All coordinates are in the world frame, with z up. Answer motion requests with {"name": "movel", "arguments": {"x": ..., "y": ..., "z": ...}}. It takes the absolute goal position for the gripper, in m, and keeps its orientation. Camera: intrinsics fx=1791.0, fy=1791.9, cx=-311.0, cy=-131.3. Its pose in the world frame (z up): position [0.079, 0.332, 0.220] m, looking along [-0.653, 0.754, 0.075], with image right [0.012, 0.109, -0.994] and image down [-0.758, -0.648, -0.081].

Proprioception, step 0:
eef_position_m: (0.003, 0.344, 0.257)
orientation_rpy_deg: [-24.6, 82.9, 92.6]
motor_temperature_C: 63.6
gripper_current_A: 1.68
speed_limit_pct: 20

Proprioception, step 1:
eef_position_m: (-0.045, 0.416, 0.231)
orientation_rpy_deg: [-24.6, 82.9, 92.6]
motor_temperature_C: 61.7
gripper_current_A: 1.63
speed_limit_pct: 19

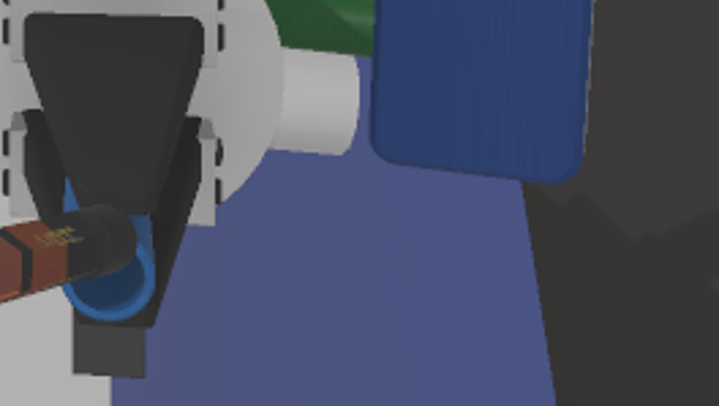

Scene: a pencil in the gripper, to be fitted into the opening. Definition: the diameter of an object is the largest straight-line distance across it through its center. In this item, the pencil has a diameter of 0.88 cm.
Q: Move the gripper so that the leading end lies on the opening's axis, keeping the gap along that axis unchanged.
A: {"name": "movel", "arguments": {"x": -0.050, "y": 0.412, "z": 0.230}}
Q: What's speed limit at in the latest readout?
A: 19%
